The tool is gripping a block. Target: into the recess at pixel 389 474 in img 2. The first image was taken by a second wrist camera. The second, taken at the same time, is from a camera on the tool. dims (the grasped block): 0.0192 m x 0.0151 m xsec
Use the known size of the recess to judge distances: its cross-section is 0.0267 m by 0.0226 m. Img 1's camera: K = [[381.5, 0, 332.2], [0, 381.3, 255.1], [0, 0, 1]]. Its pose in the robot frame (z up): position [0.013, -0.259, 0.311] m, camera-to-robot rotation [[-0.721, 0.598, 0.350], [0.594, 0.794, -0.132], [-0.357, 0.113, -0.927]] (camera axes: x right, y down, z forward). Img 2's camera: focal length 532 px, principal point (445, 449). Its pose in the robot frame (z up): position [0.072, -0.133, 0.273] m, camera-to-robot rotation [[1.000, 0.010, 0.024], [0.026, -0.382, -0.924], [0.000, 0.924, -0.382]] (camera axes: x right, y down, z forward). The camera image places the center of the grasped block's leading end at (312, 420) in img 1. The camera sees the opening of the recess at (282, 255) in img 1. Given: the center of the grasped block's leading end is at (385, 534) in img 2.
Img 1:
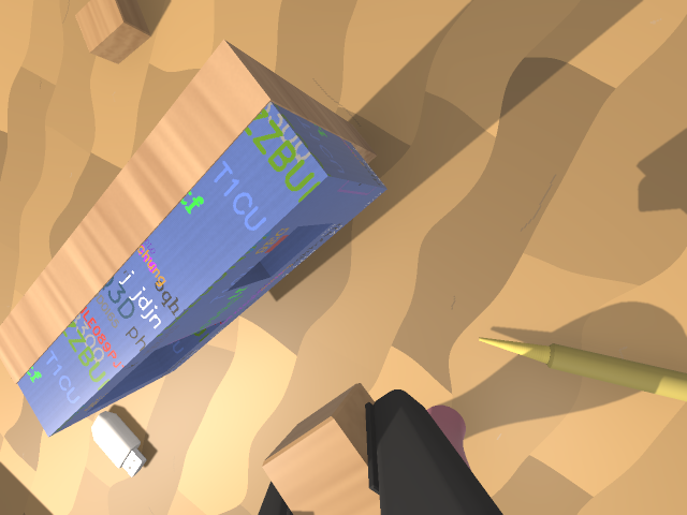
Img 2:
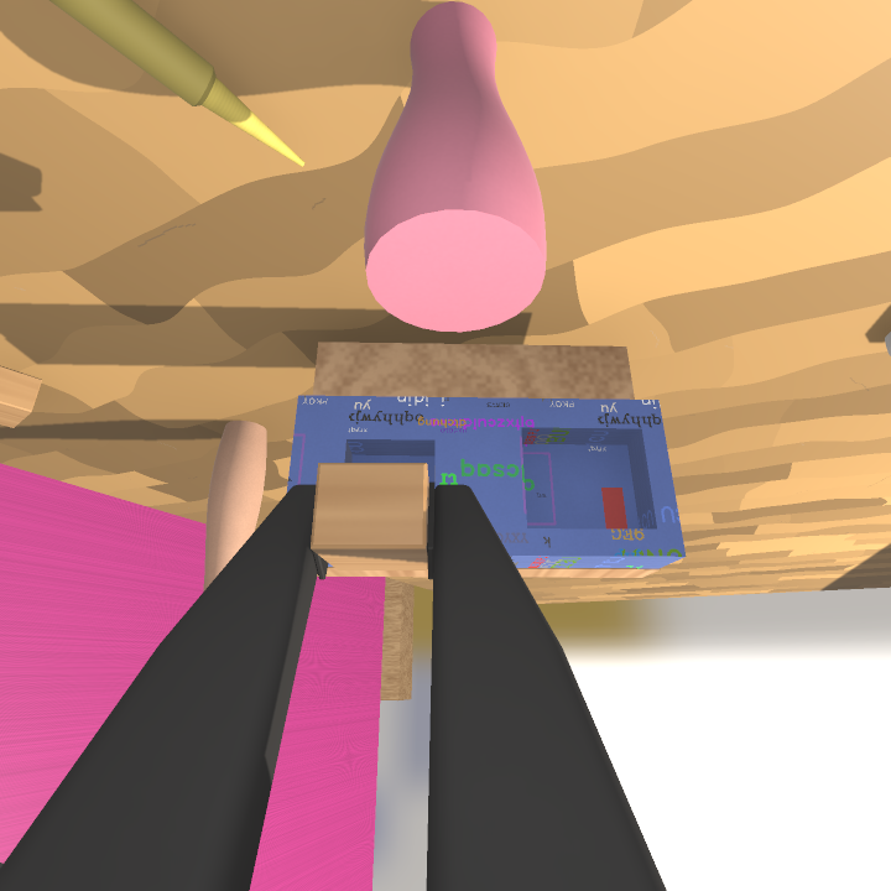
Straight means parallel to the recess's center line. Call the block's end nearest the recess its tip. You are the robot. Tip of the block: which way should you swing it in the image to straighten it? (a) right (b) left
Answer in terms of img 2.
b
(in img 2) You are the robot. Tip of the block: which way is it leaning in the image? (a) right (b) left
a
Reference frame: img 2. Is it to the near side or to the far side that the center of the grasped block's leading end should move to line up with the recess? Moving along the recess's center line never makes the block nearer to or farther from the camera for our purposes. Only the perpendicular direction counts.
Far side
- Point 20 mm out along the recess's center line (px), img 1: (326, 315)
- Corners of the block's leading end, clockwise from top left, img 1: (297, 424), (356, 383), (330, 416), (263, 461)
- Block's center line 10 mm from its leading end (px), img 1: (342, 464)
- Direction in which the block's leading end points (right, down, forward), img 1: [-0.60, -0.78, 0.16]
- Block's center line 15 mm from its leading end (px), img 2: (377, 518)
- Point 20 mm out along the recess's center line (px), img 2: (383, 448)
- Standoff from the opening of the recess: 35.3 mm
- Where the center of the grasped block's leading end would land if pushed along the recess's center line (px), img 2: (395, 564)
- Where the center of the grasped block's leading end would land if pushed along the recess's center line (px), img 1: (213, 277)
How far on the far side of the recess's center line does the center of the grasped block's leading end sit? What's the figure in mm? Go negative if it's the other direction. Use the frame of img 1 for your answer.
-21.0
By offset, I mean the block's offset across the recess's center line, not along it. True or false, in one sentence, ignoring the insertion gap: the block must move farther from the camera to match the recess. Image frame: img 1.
True, it must move farther from the camera.
